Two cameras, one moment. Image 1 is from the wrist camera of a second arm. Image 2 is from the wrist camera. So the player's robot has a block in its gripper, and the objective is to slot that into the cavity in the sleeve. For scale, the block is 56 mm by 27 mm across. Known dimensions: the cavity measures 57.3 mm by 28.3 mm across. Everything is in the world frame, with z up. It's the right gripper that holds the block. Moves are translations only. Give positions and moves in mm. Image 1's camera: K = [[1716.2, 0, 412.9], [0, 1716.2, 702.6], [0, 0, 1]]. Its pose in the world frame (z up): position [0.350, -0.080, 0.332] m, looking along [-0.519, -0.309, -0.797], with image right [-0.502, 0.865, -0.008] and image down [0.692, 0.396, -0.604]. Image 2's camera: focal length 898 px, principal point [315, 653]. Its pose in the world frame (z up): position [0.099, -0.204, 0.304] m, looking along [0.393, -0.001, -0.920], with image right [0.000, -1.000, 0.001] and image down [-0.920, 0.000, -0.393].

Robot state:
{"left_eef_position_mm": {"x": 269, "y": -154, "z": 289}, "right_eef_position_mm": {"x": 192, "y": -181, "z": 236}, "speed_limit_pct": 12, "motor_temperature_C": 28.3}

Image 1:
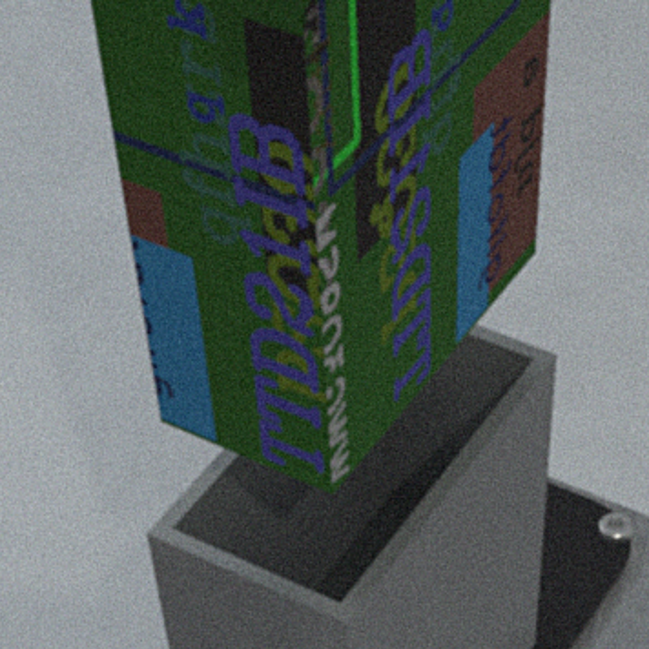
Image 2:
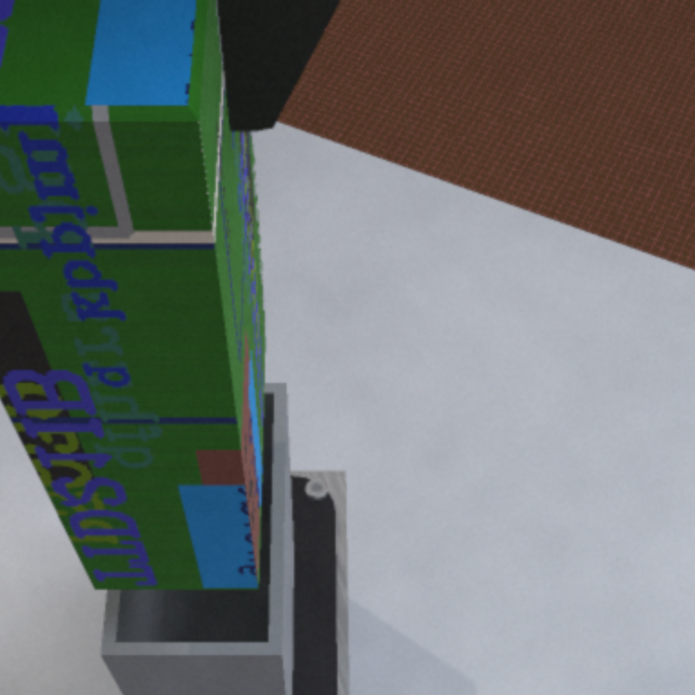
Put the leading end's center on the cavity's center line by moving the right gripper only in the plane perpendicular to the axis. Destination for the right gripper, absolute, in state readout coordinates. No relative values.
{"x": 192, "y": -181, "z": 236}
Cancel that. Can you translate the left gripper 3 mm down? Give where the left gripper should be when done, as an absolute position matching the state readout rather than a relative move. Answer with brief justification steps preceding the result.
Now at {"x": 269, "y": -154, "z": 289}
Move by {"x": 0, "y": 0, "z": -3}
x: 269 + 0 = 269
y: -154 + 0 = -154
z: 289 - 3 = 286
So: {"x": 269, "y": -154, "z": 286}
